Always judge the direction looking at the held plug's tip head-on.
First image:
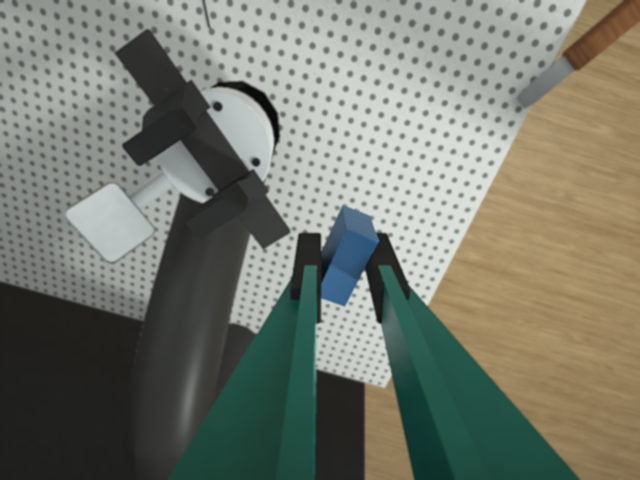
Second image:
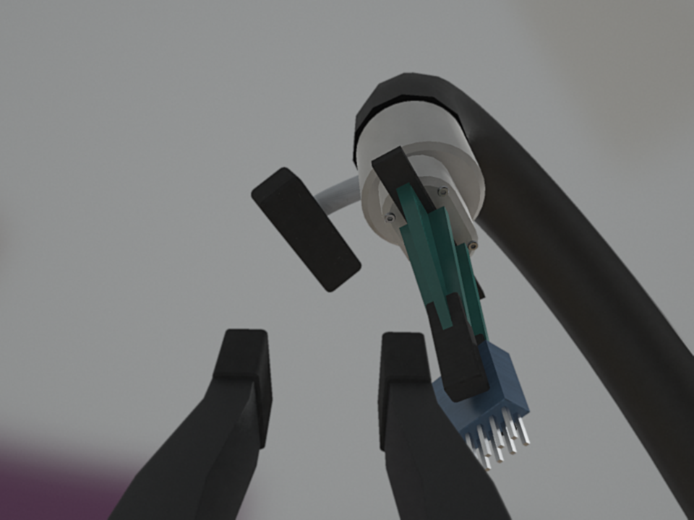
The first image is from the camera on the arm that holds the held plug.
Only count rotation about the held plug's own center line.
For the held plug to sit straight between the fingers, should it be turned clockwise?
Yes
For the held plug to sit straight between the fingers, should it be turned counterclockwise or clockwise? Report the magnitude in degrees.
22° clockwise
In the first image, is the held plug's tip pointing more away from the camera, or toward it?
Away
